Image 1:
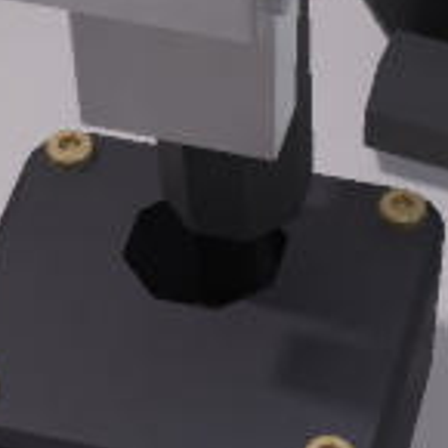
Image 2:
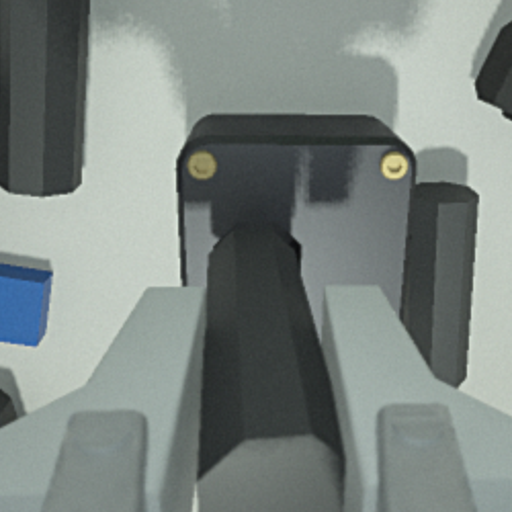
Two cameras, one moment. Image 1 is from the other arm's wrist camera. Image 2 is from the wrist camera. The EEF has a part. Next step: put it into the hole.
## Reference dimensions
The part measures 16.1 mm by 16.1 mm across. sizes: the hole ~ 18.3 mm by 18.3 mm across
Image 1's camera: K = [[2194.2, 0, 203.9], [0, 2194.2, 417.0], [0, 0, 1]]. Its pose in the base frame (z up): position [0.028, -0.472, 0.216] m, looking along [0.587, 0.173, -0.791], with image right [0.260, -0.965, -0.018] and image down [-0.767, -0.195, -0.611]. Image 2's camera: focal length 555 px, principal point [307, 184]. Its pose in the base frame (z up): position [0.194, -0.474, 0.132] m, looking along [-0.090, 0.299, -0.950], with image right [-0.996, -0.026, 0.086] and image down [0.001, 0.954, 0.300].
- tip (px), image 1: [237, 182]
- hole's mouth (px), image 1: [205, 246]
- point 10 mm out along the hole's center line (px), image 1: [203, 187]
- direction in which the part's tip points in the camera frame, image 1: [0.06, 0.57, 0.82]
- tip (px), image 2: [251, 268]
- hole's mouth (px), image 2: [257, 261]
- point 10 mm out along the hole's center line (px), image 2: [257, 284]
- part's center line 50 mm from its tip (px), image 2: [276, 491]
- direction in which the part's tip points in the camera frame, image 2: [-0.14, -0.32, 0.93]
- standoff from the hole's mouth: 10.5 mm
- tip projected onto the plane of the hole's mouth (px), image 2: [252, 245]
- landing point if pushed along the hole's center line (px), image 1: [238, 245]

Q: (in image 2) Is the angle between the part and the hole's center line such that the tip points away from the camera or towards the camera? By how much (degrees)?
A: towards, 1.5°

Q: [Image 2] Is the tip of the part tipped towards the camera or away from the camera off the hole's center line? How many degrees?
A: towards, 1.5°

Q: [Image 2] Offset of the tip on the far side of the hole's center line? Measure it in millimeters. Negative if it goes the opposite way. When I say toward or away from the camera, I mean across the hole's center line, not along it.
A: -3.7

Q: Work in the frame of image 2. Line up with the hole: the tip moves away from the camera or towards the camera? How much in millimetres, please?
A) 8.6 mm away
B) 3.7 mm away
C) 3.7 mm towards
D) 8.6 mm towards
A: B

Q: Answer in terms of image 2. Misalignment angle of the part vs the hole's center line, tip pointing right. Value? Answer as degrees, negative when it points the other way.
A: -3.4

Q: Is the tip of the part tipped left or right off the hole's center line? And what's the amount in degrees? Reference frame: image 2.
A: left, 3.4°

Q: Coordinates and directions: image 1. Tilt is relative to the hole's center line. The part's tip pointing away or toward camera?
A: away

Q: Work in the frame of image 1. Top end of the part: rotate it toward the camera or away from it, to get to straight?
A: Away

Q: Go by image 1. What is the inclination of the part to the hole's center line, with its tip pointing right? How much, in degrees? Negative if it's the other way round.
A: 2.4
